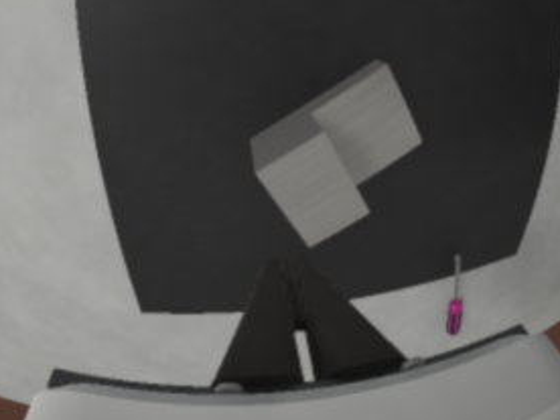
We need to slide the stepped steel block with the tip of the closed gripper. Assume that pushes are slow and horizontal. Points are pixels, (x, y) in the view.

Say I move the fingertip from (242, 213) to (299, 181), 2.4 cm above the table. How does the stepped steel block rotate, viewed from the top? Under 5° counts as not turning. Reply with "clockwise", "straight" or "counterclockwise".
straight
